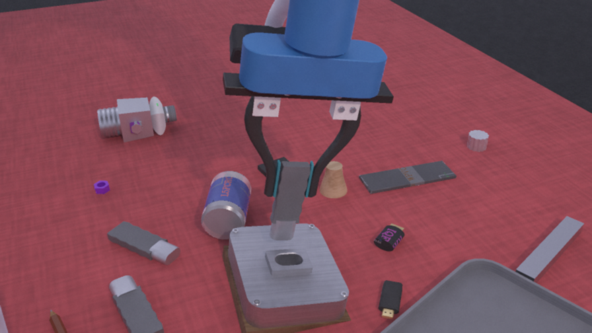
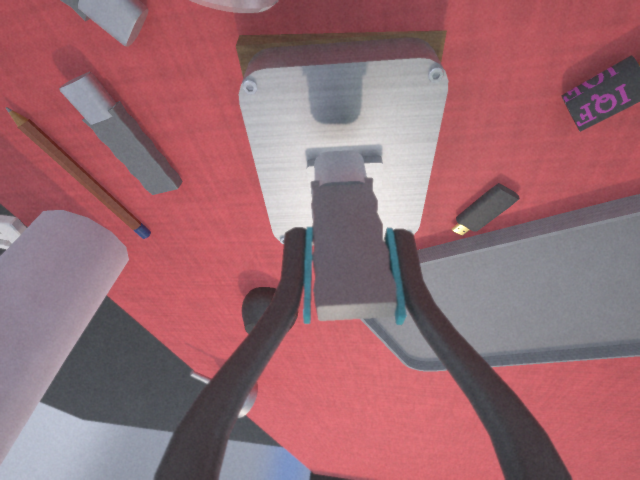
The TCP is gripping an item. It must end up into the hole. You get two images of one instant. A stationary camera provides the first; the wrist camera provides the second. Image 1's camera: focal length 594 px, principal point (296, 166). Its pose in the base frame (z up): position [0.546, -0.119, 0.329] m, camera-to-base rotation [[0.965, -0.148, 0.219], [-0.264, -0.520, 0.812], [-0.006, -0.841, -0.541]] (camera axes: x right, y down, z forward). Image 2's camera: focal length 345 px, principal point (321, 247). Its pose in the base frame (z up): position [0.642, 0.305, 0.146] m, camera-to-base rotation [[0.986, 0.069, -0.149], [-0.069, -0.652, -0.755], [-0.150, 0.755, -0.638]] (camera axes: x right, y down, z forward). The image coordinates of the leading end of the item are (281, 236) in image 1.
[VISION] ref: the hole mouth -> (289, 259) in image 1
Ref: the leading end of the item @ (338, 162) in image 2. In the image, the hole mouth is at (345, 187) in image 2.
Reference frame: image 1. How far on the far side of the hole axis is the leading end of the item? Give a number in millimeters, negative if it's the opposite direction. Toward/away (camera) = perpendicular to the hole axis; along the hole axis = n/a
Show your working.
Image 1: tip at (281, 236), hole at (289, 259)
Image 2: tip at (338, 162), hole at (345, 187)
Let g be the gap along the axis, d the offset away from image 1's camera, and s the offset to the right in image 1
s ≈ -8.5 mm
In image 1 it looks 16.0 mm out along the axis: 0.78 g + 0.63 d + 0.01 s = 16.0
In image 2 it looks -9.4 mm out along the axis: 0.64 g - 0.72 d + 0.29 s = -9.4
Solving: g = 7.5 mm, d = 16.3 mm
So: 16.3
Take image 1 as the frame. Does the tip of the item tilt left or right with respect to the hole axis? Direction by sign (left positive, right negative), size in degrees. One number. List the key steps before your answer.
Tip at (281, 236)
50 mm back along its center line: (292, 181)
If it were straight, that would be at (289, 181)
The difference has a component of 2.9 px right
At about 1.38 px/mm, that's 2.9 / 1.38 = 2.1 mm
Its tail end leans asin(2.1 / 50) = 2° that way, so its tip points left
So: 2
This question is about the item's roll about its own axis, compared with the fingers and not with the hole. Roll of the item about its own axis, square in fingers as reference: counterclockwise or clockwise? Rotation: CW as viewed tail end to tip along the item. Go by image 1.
counterclockwise
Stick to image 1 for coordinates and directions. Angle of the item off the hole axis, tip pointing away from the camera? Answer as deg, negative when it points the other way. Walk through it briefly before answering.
If it were straight, the item would be seen about 53° from end-on
It's seen about 54° from end-on
Its tail end leans 54 - 53 = 1° away from the camera, so its tip points towards the camera
So: -1
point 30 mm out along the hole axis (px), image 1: (294, 226)
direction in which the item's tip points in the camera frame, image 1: [-0.18, 0.85, 0.49]
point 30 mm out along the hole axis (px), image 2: (348, 238)
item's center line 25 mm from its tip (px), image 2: (344, 207)
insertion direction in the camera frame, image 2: [0.01, -0.76, 0.65]
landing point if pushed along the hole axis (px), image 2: (338, 151)
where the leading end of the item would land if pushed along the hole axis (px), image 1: (280, 244)
